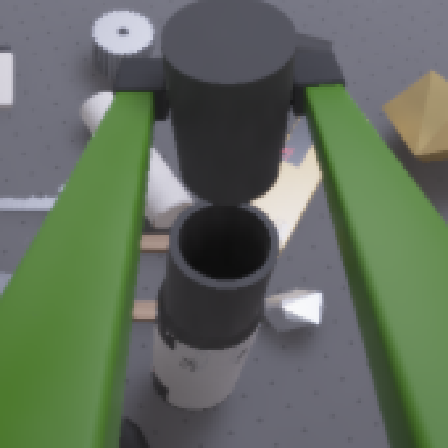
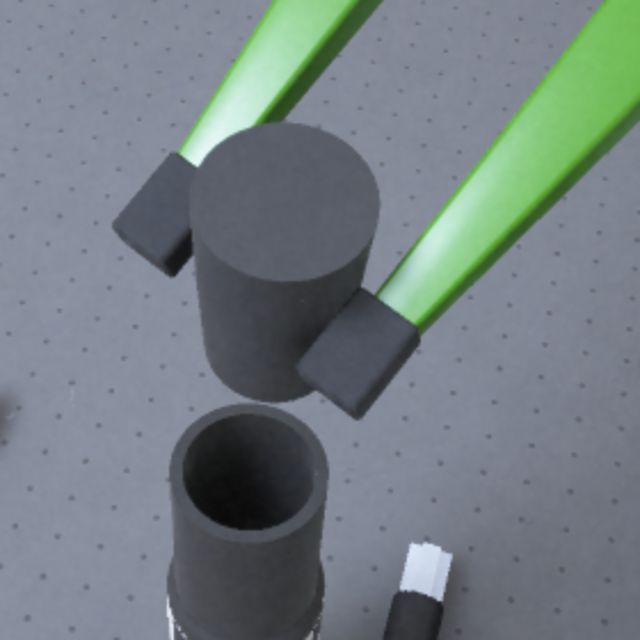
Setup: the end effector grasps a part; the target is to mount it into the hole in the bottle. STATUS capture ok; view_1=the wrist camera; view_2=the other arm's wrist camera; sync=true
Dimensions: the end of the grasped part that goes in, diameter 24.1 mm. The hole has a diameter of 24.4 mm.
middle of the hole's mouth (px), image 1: [224, 241]
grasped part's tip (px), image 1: [230, 167]
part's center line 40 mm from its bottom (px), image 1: [228, 38]
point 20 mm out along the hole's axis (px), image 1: [232, 206]
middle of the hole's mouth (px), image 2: [249, 470]
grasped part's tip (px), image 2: [272, 340]
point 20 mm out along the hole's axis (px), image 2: [250, 410]
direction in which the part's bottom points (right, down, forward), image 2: [-0.01, 0.52, 0.85]
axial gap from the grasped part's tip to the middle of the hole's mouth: 41.3 mm
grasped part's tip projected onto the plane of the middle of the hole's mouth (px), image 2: [266, 472]
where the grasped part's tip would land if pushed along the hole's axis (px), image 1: [214, 246]
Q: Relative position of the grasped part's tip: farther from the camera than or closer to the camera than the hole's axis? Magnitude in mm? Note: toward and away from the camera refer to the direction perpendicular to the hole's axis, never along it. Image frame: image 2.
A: closer, 0.3 mm
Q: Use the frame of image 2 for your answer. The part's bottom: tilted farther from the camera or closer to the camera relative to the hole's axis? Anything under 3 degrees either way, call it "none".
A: farther
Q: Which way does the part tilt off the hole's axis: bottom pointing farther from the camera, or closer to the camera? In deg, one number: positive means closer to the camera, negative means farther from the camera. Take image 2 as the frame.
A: -8
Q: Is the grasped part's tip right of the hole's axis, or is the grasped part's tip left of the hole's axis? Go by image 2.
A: right
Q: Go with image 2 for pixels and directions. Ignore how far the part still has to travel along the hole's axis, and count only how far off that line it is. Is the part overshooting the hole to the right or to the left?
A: right
